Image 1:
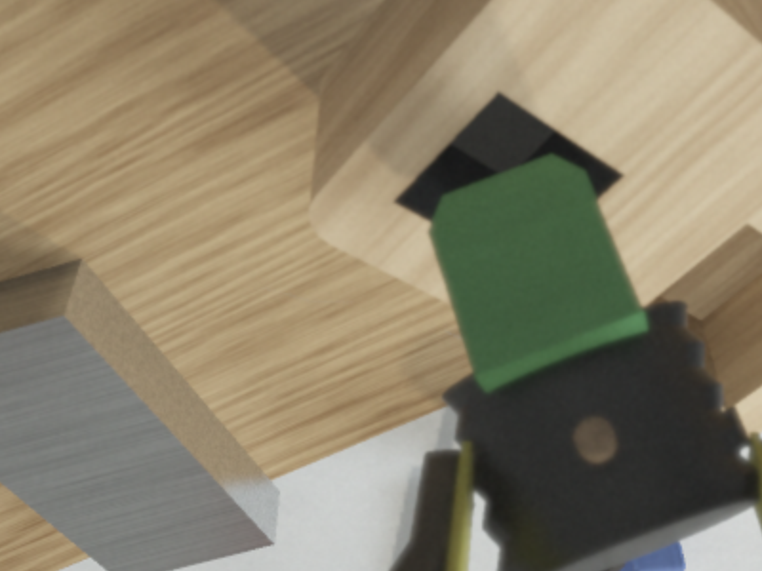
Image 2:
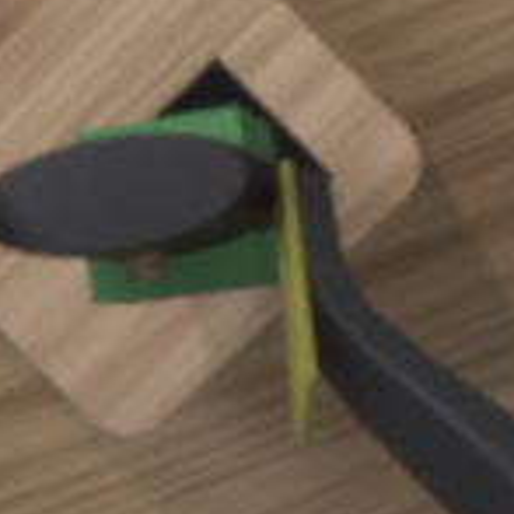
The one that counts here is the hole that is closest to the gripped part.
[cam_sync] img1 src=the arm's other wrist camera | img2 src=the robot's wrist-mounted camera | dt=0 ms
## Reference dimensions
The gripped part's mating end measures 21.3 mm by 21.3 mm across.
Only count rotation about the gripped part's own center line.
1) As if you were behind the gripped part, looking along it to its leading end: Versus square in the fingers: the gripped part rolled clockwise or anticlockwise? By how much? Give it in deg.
10° anticlockwise

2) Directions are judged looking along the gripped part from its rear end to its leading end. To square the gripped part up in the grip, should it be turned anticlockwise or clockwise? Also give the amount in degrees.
10° clockwise

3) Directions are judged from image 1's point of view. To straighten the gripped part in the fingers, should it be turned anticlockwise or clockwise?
clockwise

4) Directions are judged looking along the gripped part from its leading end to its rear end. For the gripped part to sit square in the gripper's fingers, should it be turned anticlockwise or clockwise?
anticlockwise

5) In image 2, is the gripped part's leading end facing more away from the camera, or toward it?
away
